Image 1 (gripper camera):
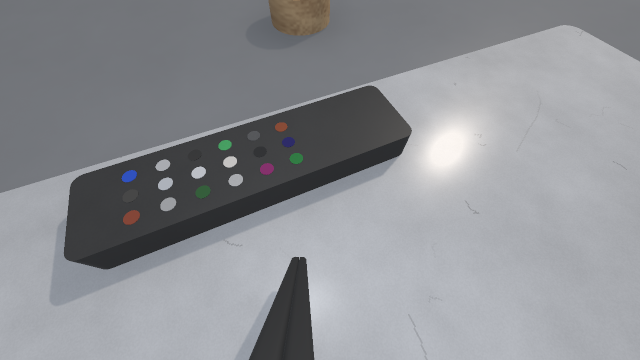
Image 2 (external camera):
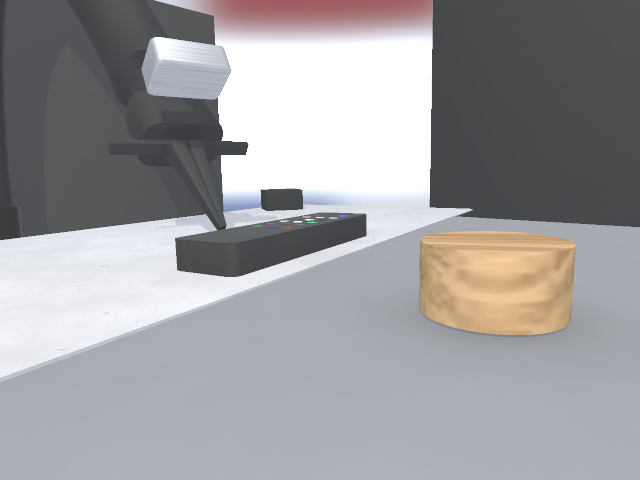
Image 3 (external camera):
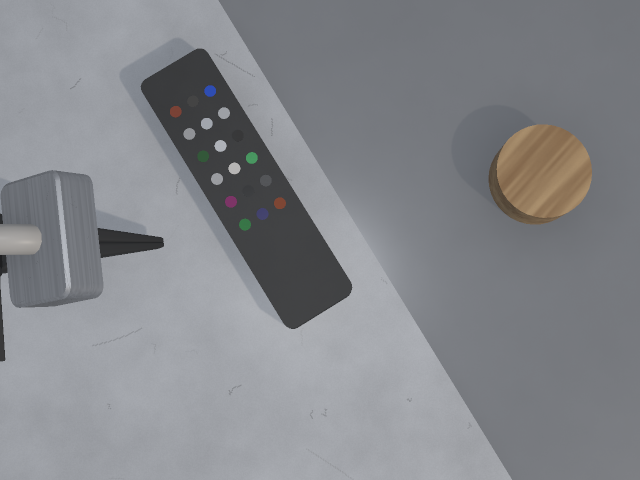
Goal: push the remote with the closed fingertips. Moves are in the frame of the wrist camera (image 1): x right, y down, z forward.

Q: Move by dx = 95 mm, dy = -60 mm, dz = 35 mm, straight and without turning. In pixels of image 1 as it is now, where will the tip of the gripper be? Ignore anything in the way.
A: [468, 137]

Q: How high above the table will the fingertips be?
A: 12 mm

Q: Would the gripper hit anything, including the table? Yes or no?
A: No
